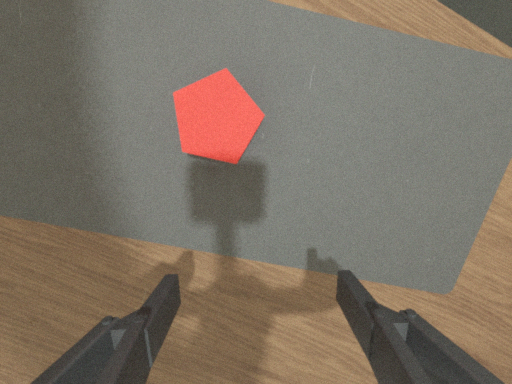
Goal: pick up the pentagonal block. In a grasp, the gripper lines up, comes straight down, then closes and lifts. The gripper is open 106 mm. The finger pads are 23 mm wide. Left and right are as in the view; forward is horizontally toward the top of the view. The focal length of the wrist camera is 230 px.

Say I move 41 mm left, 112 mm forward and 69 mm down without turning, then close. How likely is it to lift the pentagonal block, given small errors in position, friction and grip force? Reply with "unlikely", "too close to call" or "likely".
likely
